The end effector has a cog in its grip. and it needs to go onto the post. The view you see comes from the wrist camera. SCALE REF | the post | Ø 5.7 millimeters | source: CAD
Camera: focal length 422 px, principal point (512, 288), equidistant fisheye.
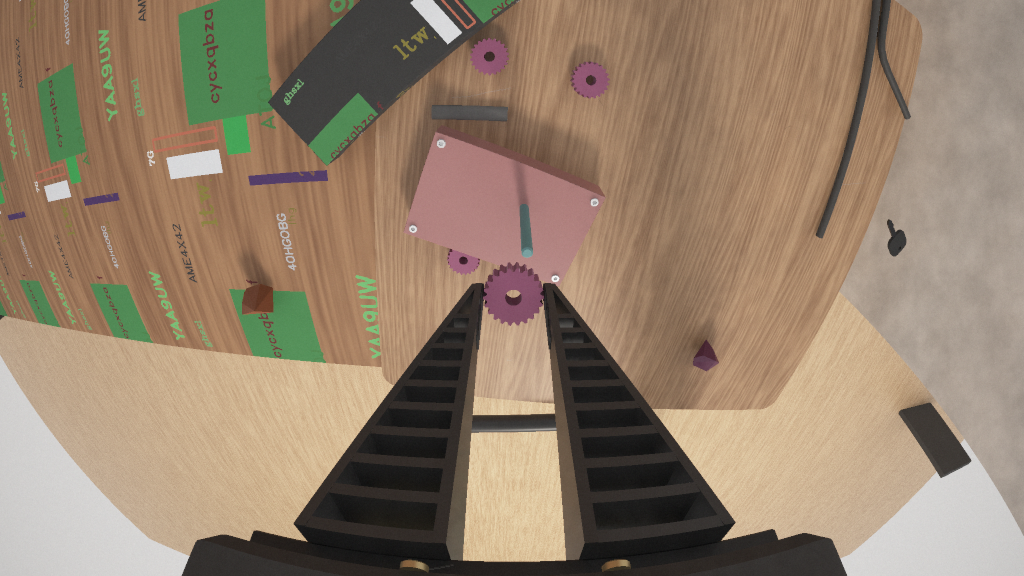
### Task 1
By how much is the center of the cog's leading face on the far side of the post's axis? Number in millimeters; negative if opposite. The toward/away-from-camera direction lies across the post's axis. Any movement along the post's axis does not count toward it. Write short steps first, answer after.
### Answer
Leading end at (513, 290), post at (527, 253)
Gap along the axis ≈ 39.9 mm
Pushed straight on, it lands at (513, 245)
Its miss has a component of 8.4 px nearer to the camera
Scale that way ≈ 1.88 px/mm
Offset = 8.4 / 1.88 = 4.5 mm
Answer: -4.5

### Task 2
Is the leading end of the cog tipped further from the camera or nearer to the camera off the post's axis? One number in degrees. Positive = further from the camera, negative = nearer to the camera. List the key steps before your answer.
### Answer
If it were straight, the cog would be seen about 32° from end-on
It's seen about 18° from end-on
Its rear end leans 32 - 18 = 14° nearer to the camera, so its leading end points further from the camera
Answer: +14

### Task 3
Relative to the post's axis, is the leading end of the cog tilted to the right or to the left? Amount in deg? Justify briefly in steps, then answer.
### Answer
Leading end at (513, 290)
10 mm back along its center line: (513, 298)
If it were straight, that would be at (513, 304)
The difference has a component of 0.4 px to the right
At about 2.7 px/mm, that's 0.4 / 2.7 = 0.1 mm
Its rear end leans asin(0.1 / 10) = 1° that way, so its leading end points to the left
Answer: 1° left
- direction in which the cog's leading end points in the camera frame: [0.00, -0.31, 0.95]
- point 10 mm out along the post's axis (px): (528, 263)
